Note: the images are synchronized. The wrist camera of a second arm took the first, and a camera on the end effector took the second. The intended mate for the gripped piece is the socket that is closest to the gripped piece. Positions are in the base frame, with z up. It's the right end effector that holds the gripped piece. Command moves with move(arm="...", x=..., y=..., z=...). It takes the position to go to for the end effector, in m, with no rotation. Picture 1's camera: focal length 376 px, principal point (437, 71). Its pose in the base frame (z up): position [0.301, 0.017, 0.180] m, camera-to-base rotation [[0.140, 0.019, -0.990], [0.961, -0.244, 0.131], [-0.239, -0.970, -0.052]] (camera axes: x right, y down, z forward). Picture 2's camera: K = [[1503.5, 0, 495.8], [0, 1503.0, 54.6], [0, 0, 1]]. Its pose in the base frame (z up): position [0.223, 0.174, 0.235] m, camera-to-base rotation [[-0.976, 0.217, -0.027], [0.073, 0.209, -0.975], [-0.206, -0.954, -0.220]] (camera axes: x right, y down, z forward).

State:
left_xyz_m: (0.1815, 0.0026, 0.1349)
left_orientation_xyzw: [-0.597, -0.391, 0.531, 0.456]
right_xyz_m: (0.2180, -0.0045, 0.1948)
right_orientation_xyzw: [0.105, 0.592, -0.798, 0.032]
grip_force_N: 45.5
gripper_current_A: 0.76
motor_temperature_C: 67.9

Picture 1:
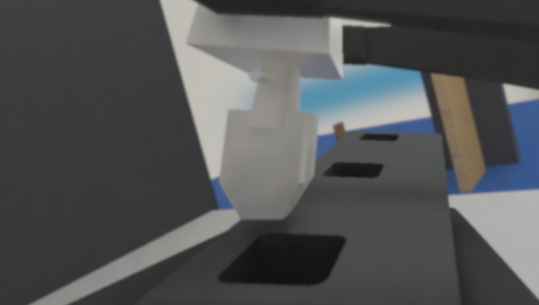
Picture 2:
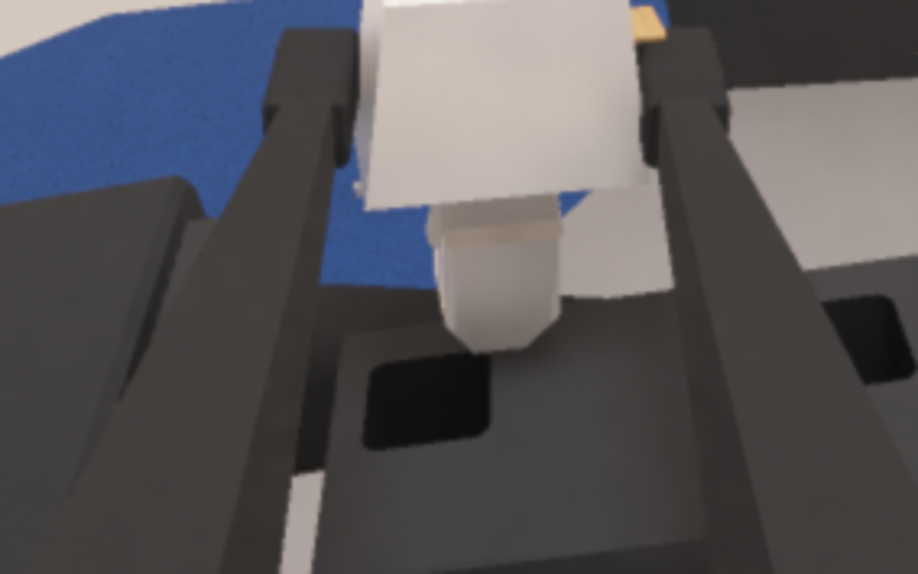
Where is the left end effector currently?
(0.1815, 0.0026, 0.1349)

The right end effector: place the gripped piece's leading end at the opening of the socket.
move(arm="right", x=0.2282, y=0.0010, z=0.1901)

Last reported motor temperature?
67.9 C
